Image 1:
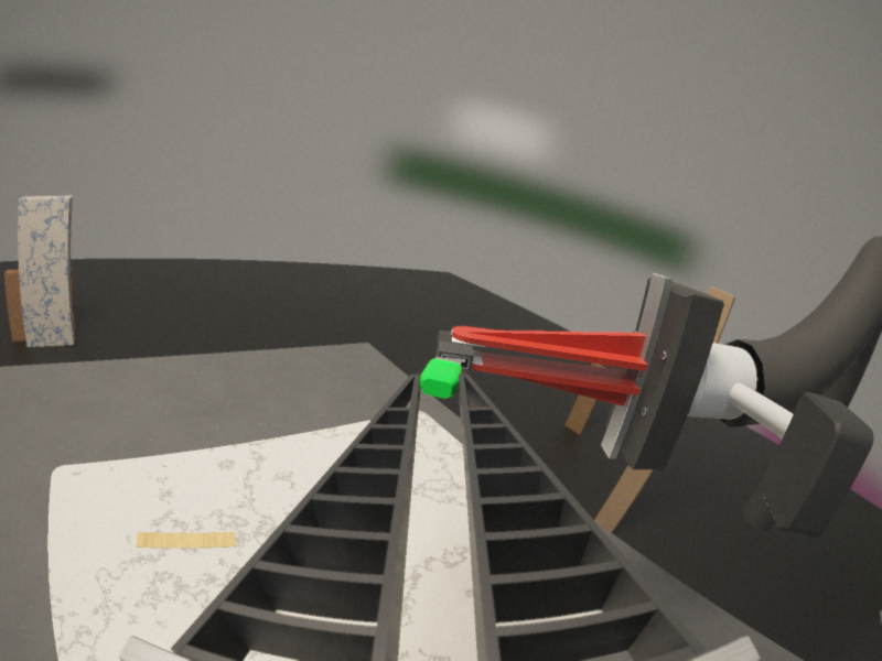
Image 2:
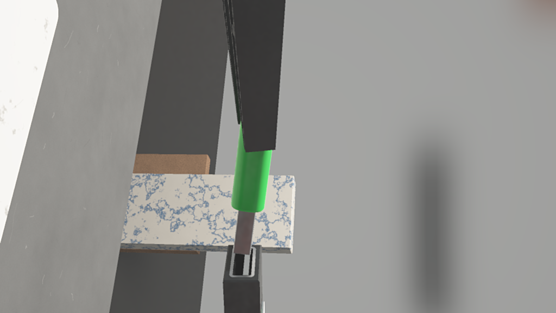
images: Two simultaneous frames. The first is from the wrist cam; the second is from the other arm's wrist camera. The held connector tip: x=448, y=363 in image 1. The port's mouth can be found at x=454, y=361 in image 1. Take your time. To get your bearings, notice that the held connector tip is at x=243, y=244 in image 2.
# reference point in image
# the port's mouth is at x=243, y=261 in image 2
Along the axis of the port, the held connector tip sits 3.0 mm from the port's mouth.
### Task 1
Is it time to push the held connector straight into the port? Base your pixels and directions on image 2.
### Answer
No. Swing the held connector's rear end 8° left and 8° to the near side, pivoting on its leading end. Move the held connector 3.3 mm to the near side. Then guide it straight in.
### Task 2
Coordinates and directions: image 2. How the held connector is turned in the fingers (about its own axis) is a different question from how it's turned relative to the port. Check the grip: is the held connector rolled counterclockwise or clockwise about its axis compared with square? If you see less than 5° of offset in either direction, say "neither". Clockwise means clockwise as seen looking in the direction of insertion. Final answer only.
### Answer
clockwise
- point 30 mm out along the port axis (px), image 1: x=457, y=389
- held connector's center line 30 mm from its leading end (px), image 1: x=439, y=381
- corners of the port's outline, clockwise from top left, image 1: x=442, y=355, x=468, y=358, x=466, y=368, x=441, y=364
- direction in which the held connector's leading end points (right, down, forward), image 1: [0.12, -0.15, 0.98]
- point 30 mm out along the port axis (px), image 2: x=239, y=156
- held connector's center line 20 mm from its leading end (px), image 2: x=252, y=172
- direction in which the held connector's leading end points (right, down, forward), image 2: [-0.13, 0.95, 0.27]
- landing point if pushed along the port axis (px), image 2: x=243, y=254
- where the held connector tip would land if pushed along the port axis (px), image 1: x=447, y=361
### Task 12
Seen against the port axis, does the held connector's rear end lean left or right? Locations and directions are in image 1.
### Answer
left
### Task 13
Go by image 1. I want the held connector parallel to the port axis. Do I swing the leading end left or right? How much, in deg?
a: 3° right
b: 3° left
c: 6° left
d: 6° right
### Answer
c
